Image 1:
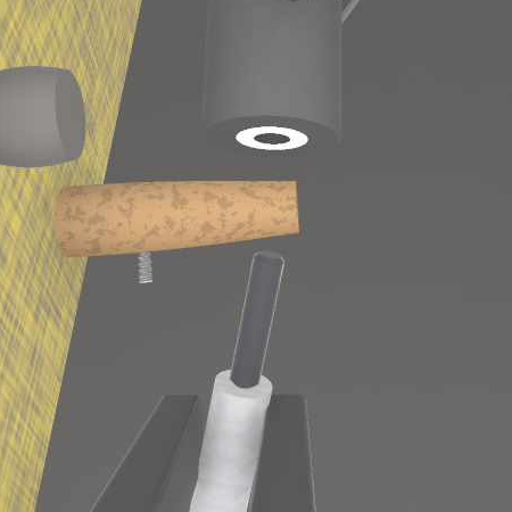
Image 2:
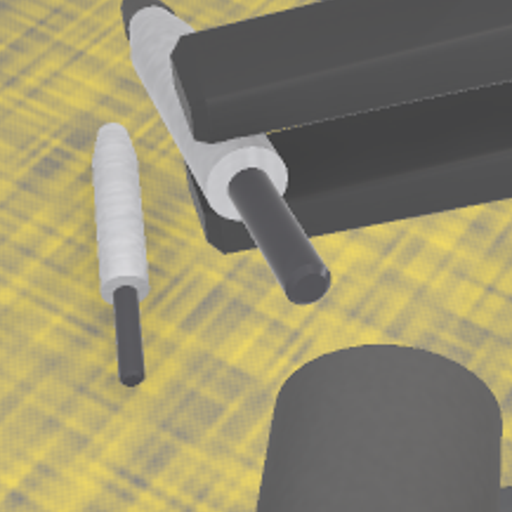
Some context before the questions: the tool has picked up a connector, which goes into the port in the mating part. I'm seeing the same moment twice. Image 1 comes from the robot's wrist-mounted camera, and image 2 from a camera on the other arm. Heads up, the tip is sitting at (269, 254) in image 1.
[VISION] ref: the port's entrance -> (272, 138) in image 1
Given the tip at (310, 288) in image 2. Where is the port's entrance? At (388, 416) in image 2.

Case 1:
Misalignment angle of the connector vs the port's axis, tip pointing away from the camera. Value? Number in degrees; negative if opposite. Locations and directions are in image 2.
-15
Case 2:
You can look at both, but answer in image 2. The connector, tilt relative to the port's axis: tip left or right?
Right
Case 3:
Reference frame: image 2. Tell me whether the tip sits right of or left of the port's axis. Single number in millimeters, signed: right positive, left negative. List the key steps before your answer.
Tip at (310, 288), port at (388, 416)
Gap along the axis ≈ 13.0 mm
Pushed straight in, it lands at (289, 415)
Its miss has a component of 98.5 px left
Scale that way ≈ 13.45 px/mm
Offset = 98.5 / 13.45 = 7.3 mm
So: -7.3
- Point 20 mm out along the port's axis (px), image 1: (267, 305)
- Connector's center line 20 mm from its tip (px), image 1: (241, 397)
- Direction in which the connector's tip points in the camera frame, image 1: [0.21, -0.96, -0.19]
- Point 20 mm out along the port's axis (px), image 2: (408, 228)
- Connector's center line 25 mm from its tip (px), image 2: (226, 149)
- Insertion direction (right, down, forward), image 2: [-0.01, 0.65, -0.76]
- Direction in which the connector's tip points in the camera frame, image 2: [0.44, 0.44, -0.78]
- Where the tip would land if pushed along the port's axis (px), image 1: (272, 156)
